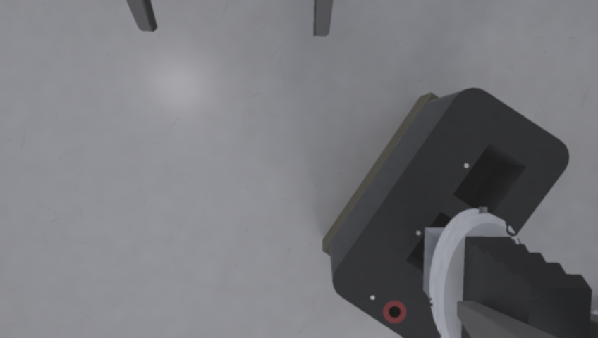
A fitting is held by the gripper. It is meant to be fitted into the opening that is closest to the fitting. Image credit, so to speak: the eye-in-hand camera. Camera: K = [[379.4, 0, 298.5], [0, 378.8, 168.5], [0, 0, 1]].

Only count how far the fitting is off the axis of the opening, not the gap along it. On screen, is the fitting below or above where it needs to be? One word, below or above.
below

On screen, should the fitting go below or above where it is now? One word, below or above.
above

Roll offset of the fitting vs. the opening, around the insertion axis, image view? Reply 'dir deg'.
ccw 33

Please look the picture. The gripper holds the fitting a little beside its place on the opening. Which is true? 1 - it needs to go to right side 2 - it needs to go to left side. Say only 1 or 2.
1

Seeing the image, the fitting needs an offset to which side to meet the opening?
The right
